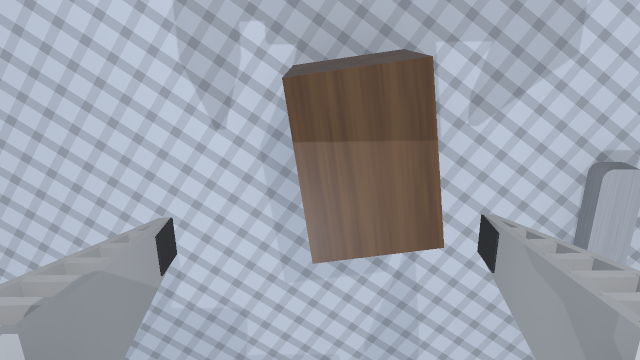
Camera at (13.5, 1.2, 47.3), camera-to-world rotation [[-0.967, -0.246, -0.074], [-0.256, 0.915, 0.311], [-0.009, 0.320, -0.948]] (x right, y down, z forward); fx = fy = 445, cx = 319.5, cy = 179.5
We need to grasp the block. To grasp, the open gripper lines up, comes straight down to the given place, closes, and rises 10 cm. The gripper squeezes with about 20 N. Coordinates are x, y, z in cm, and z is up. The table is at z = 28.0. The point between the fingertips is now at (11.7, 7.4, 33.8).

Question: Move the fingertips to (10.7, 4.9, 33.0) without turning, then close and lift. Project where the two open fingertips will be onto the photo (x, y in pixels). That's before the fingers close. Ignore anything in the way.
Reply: (224, 166) and (526, 162)

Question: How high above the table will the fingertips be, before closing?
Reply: 5.0 cm

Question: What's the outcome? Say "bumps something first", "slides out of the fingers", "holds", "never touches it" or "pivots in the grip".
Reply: holds

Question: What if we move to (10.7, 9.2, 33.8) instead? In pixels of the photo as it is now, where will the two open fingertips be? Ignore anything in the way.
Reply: (197, 287) and (488, 285)

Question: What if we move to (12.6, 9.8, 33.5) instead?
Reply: (142, 284) and (427, 281)

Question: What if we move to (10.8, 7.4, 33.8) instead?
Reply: (202, 242) and (504, 239)

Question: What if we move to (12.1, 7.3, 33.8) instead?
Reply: (165, 230) and (470, 227)
